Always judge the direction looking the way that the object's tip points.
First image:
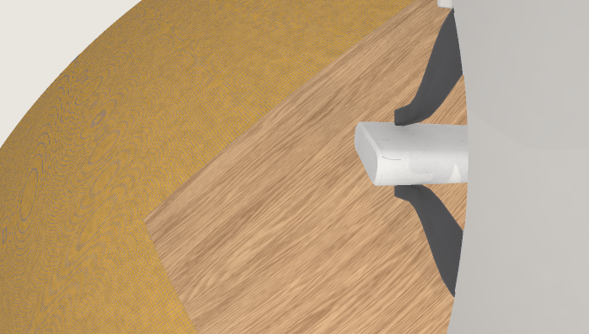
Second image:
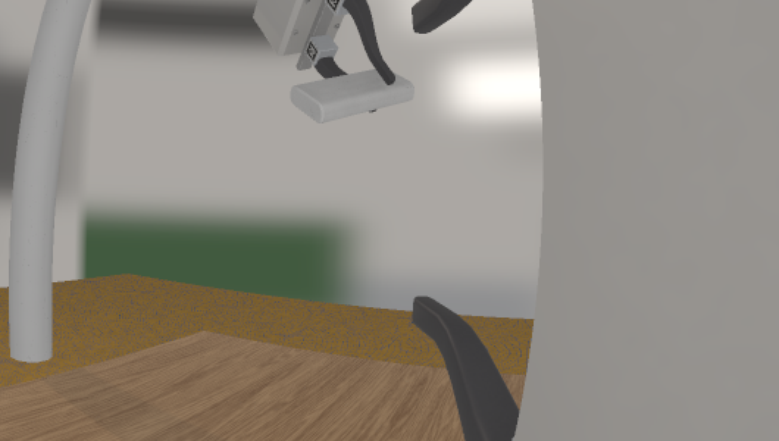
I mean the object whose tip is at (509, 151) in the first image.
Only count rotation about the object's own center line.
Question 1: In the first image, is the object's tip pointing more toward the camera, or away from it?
Away
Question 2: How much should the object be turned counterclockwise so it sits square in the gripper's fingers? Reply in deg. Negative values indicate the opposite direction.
26.8
